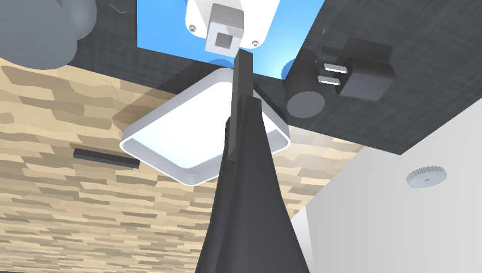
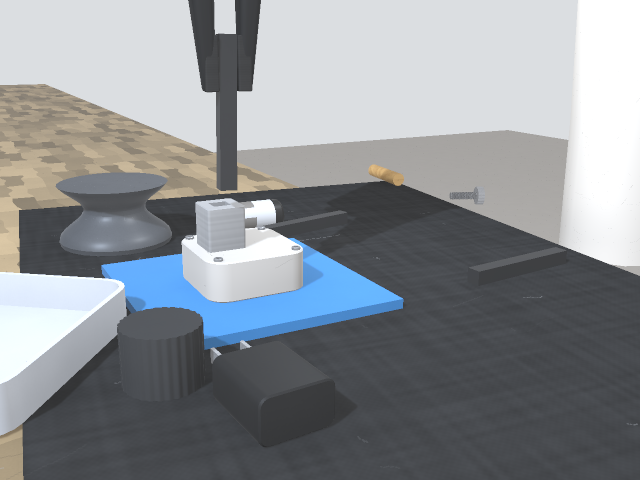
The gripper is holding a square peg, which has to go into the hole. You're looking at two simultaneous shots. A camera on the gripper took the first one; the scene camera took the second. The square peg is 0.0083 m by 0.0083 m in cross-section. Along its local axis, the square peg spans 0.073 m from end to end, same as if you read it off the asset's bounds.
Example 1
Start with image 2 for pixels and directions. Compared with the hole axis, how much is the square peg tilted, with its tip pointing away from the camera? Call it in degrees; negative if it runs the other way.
-2

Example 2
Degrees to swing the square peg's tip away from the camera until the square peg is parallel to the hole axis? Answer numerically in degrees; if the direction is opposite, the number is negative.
2

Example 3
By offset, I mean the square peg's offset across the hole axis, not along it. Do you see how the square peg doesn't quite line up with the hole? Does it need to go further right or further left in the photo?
It needs to go further left.

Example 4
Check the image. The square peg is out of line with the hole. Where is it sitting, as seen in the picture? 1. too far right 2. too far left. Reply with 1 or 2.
1

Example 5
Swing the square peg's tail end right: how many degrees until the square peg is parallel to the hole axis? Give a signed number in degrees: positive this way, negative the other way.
-1

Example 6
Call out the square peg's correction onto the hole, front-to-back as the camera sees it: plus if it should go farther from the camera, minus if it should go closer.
+12 mm

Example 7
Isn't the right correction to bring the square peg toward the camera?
No

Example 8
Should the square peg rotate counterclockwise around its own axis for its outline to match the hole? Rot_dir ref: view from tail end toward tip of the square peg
yes
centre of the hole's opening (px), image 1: (223, 40)
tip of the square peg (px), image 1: (243, 56)
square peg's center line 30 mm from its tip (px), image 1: (242, 89)
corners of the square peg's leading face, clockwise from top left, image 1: (239, 48), (252, 53), (247, 64), (234, 59)
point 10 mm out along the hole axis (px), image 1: (223, 50)
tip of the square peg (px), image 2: (226, 189)
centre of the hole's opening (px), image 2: (219, 203)
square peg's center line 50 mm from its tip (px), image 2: (226, 84)
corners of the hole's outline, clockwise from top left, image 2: (208, 202), (224, 201), (231, 204), (214, 206)
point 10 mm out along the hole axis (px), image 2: (219, 184)
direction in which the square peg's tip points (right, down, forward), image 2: [-0.02, 0.97, 0.23]
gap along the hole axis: 10 mm
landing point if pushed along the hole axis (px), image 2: (227, 208)
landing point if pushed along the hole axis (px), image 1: (243, 46)

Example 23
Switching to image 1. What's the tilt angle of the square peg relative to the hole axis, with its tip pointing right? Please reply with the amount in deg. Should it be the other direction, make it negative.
1
